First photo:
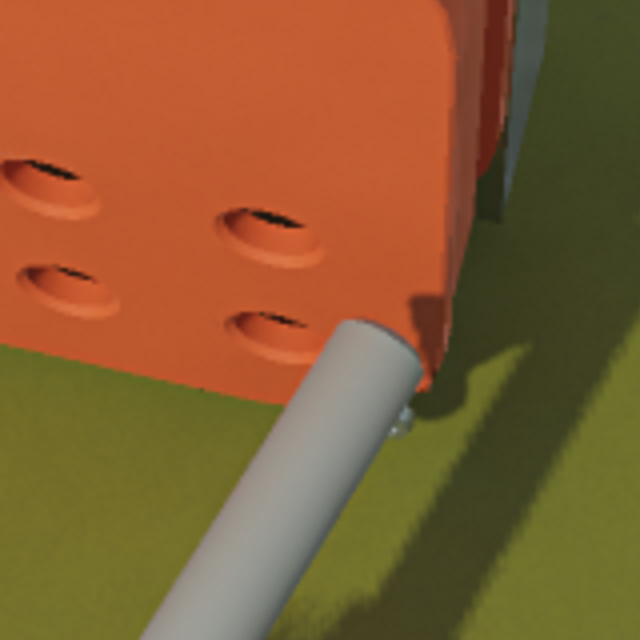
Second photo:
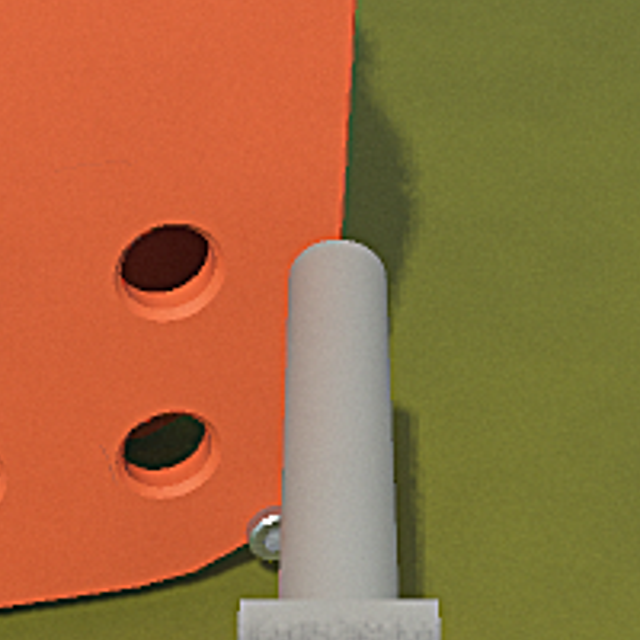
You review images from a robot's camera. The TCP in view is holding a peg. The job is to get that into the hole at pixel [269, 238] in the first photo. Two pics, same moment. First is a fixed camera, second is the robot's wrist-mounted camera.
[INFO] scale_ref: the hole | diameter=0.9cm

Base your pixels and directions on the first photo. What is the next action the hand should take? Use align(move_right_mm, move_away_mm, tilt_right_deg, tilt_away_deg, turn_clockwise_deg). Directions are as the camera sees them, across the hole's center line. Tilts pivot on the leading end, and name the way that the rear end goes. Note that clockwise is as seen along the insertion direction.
align(-12.6, 5.4, 16, -3, 0)
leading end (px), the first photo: (386, 342)
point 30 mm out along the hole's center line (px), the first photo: (174, 550)
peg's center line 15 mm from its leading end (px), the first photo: (297, 486)
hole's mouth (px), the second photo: (170, 272)
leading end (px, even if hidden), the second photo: (337, 275)
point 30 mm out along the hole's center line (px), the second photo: (250, 467)
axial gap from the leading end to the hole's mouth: 9.0 mm
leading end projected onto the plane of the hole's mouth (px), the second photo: (310, 224)
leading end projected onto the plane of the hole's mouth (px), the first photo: (410, 251)
